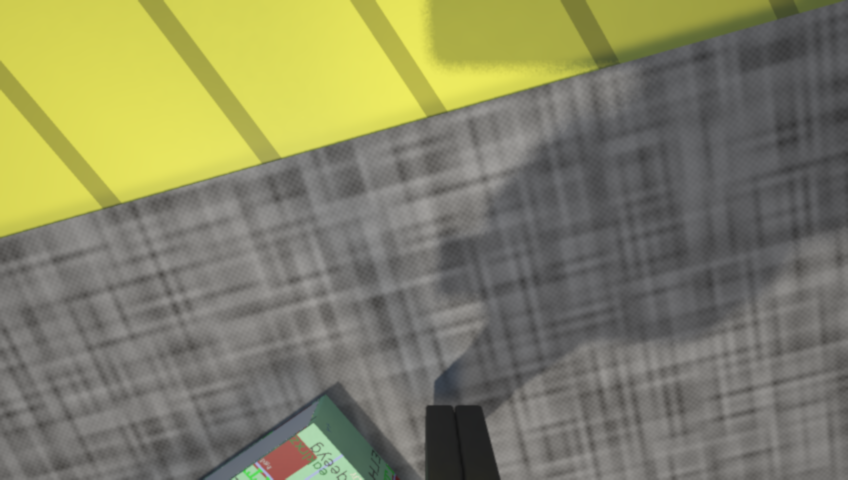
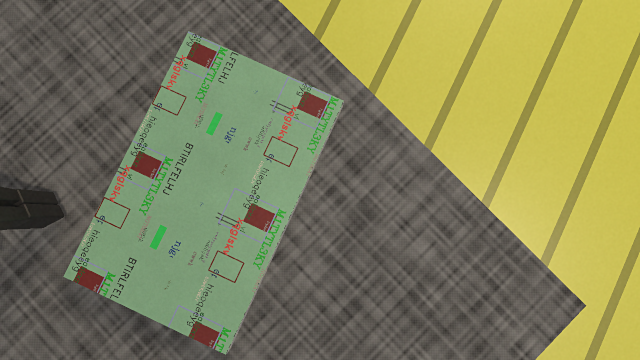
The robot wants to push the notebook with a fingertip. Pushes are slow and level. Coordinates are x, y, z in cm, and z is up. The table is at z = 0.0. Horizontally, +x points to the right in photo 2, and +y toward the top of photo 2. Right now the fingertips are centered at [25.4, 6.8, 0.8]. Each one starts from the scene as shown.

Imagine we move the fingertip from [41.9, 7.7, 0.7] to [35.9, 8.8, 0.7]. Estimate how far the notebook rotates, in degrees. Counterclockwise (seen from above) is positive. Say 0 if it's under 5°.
12

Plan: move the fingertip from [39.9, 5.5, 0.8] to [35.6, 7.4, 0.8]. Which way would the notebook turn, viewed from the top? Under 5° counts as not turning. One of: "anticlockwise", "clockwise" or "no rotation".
no rotation

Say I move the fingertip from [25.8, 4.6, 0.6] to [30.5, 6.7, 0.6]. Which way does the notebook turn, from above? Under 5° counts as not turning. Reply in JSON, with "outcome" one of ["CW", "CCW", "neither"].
{"outcome": "CCW"}

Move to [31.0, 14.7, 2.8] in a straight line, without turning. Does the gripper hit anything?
No

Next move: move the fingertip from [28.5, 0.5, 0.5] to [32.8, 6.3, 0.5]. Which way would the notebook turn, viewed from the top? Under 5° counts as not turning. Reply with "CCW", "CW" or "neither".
neither
